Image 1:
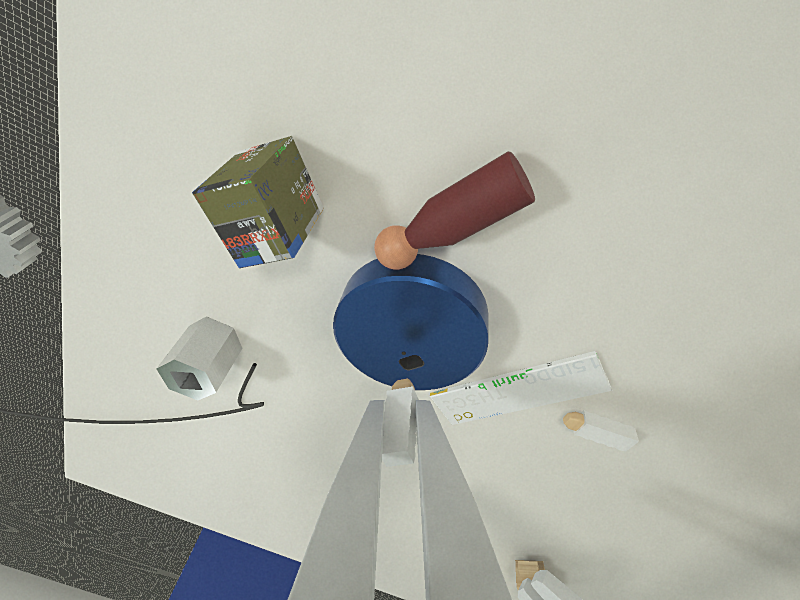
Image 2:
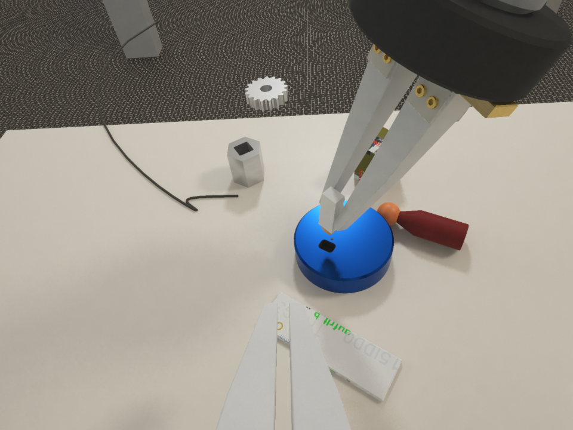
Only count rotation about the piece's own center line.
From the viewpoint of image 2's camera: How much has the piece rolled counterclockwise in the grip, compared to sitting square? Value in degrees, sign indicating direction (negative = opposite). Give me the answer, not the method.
18.3
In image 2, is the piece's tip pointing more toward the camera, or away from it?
away
